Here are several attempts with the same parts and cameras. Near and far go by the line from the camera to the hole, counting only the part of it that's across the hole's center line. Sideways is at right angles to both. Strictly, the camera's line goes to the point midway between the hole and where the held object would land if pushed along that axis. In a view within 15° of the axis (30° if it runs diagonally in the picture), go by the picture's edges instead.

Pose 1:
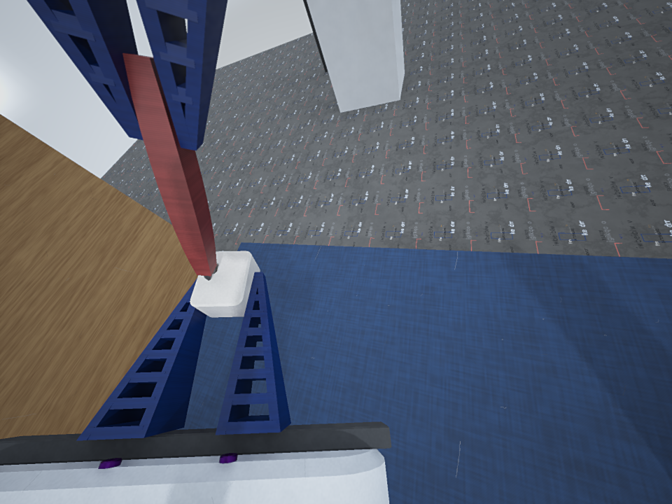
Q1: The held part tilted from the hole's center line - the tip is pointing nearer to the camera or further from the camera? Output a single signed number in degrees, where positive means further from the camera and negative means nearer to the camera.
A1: -7.4
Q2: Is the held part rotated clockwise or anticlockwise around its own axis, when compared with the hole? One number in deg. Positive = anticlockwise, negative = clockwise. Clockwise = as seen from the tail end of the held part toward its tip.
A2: 0.9
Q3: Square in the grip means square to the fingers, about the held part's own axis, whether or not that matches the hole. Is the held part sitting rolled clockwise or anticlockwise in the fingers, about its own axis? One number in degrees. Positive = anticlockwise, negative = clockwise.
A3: -1.8
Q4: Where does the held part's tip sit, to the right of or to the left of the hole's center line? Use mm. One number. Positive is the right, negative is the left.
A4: -4
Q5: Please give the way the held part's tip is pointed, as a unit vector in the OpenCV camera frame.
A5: [-0.14, 0.78, 0.61]

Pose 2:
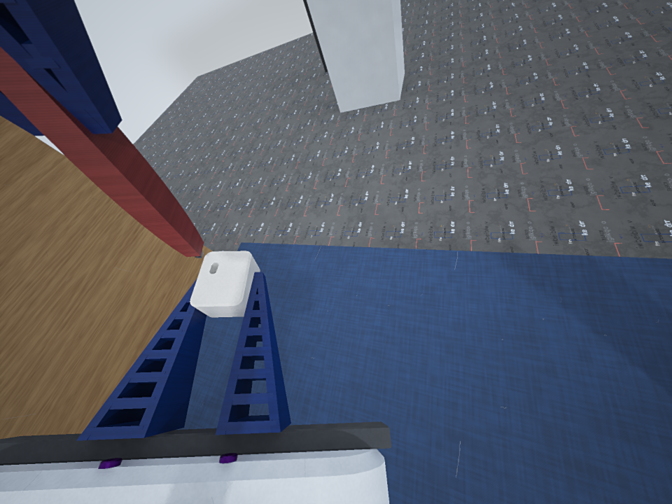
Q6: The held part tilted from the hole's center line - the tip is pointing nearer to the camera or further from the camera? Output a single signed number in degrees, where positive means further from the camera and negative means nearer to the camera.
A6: 0.0
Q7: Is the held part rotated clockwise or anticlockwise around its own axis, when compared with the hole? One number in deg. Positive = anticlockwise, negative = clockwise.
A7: 4.2
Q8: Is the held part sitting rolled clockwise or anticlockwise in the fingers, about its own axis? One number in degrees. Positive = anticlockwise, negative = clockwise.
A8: 0.0
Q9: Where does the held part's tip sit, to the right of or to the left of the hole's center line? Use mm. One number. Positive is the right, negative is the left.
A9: 0
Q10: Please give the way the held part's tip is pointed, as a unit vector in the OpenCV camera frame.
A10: [-0.02, 0.54, 0.84]

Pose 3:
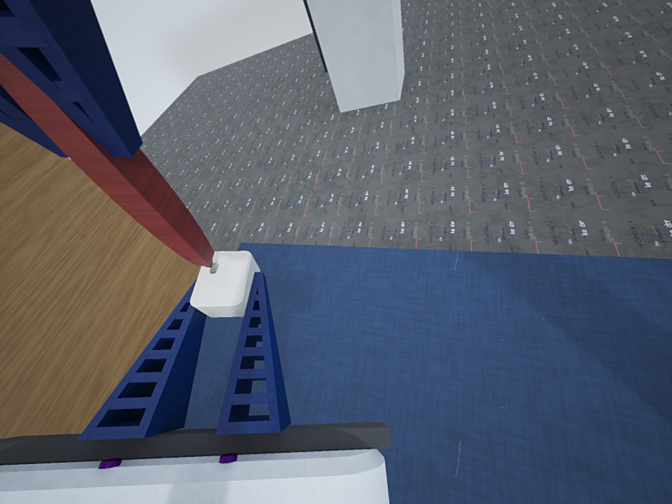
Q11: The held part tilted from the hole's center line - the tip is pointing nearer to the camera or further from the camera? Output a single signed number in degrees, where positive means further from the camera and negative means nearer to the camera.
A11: 0.0
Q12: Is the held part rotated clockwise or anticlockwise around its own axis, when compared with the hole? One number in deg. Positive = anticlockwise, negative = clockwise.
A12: 0.0
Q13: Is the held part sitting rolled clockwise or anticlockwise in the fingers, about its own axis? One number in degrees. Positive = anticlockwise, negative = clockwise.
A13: 0.0
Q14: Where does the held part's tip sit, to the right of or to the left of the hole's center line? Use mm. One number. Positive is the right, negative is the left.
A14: 0
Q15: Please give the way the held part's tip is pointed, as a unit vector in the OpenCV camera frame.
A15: [-0.02, 0.54, 0.84]
